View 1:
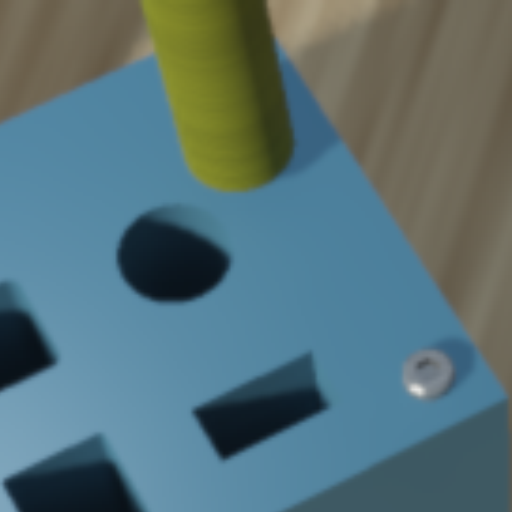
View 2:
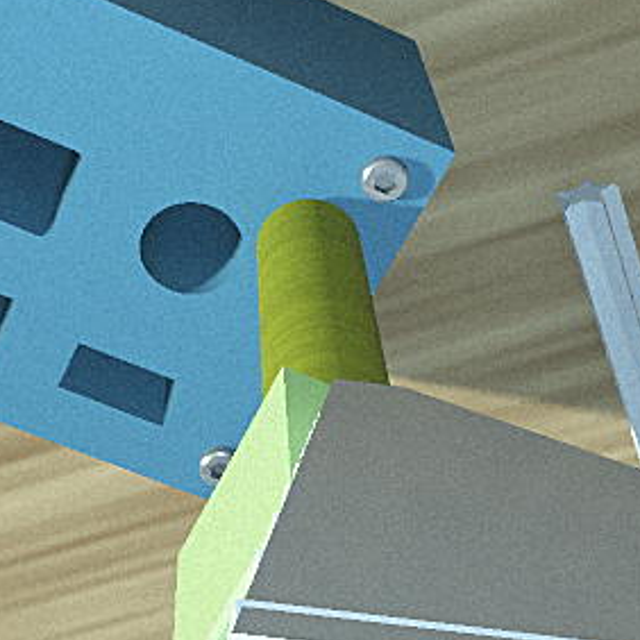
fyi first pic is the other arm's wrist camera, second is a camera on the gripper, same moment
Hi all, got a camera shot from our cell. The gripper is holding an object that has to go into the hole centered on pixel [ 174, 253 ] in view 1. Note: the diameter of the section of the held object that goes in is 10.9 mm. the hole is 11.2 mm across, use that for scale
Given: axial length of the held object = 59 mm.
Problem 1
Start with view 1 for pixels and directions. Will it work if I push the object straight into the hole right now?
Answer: Not yet. Move the object 8.4 mm left and 9.1 mm to the near side. Then guide it straight in.
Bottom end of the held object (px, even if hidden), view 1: [241, 155]
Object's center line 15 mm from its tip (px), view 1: [215, 46]
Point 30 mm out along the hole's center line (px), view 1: [118, 39]
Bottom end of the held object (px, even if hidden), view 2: [307, 240]
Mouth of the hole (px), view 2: [191, 249]
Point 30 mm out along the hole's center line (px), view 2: [180, 419]
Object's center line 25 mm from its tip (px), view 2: [323, 366]
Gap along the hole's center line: 0.5 mm
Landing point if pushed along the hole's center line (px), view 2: [307, 238]
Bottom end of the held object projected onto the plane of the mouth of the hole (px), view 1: [241, 158]
